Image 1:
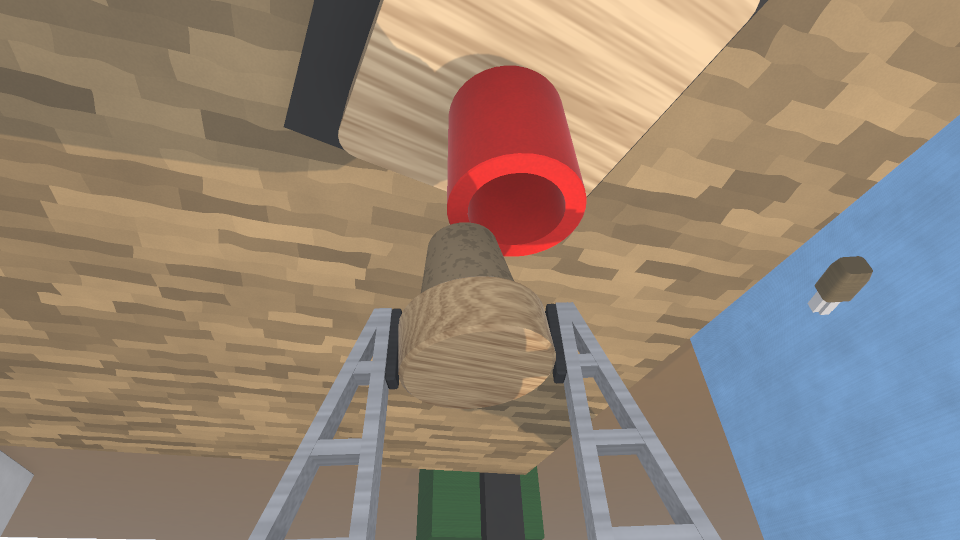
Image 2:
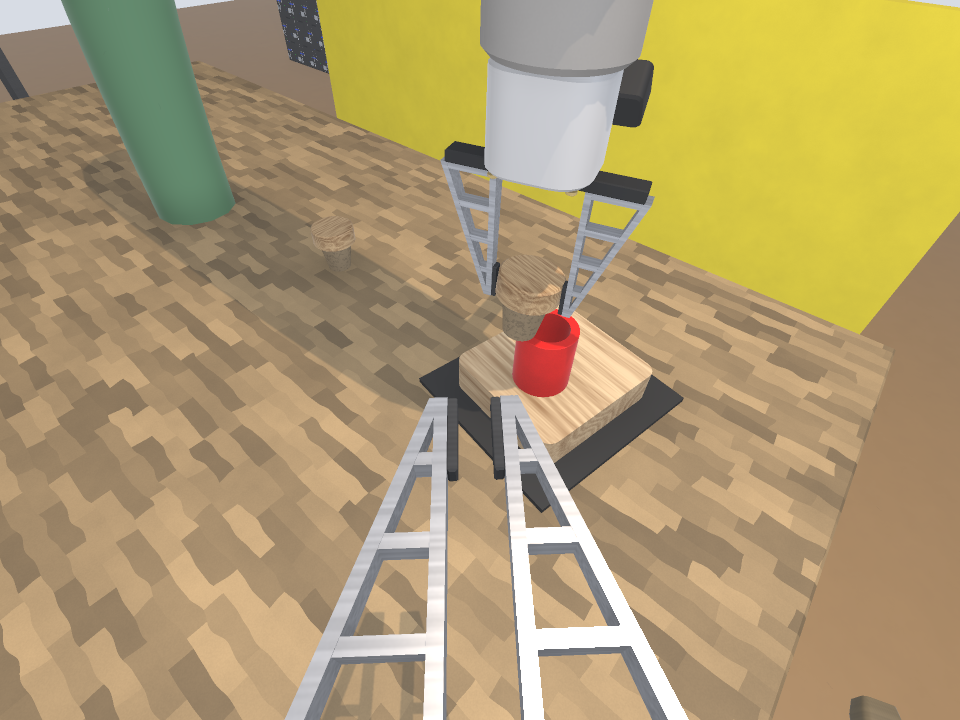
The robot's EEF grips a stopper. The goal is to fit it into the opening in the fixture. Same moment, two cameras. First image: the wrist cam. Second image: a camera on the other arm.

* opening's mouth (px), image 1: [516, 211]
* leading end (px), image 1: [462, 248]
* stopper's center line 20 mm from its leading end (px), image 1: [469, 303]
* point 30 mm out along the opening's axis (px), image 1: [527, 303]
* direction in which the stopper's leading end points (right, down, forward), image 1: [-0.12, -0.74, 0.66]
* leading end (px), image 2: [519, 329]
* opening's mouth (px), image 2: [548, 327]
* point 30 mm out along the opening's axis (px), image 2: [556, 286]
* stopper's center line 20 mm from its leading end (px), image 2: [525, 303]
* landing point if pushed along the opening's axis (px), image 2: [518, 332]
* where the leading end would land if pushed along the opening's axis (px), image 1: [462, 242]

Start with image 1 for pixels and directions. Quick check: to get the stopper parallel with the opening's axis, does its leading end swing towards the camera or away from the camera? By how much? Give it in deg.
2° towards

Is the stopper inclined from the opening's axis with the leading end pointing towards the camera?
no

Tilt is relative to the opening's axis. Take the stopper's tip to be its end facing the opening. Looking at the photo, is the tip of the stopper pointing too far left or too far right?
It's pointing too far left.

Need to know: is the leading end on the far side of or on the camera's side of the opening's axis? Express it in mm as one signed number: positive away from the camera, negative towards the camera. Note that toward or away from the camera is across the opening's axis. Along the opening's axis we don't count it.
10.7
